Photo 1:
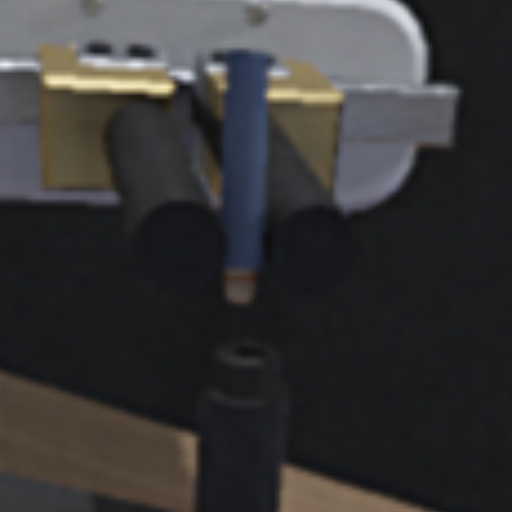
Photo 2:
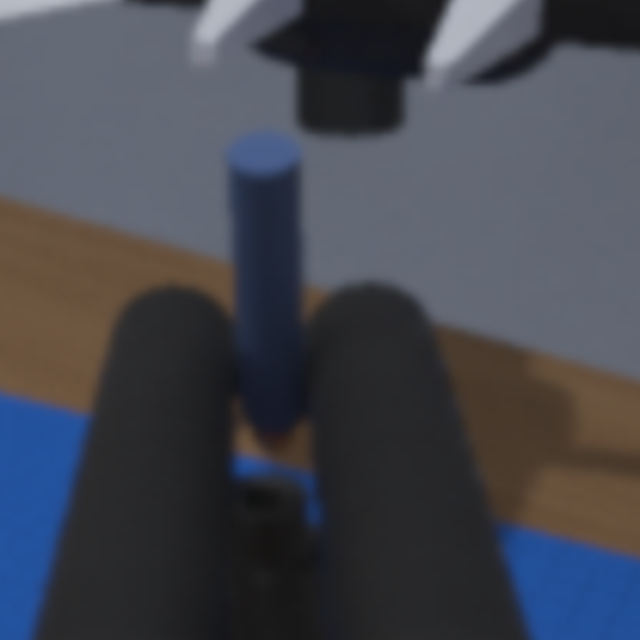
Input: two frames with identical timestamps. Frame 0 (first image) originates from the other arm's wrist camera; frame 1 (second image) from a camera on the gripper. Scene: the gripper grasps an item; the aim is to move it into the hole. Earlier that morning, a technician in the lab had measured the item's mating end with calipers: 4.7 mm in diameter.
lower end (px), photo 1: (239, 301)
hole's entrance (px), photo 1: (248, 352)
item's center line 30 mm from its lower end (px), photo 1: (245, 101)
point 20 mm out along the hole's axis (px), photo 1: (257, 228)
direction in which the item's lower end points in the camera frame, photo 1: [-0.04, 0.98, 0.17]
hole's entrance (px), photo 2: (262, 496)
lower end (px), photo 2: (275, 444)
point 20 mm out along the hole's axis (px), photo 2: (257, 326)
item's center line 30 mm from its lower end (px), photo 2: (266, 215)
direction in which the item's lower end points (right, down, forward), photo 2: [0.07, 0.83, 0.55]
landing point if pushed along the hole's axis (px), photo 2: (276, 508)
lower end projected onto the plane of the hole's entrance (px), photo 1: (236, 346)
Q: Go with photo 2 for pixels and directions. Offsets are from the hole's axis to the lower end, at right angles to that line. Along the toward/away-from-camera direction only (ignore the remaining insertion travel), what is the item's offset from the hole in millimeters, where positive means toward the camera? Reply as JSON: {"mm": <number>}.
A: {"mm": 2}
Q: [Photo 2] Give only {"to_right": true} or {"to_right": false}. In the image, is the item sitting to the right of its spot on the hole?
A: {"to_right": true}
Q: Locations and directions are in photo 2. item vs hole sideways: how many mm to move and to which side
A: 1 mm, left
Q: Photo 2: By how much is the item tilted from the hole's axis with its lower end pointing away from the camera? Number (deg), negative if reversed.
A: 17
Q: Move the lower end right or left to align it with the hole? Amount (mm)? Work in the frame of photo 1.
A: right, 2 mm
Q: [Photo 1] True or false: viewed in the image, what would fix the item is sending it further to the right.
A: True
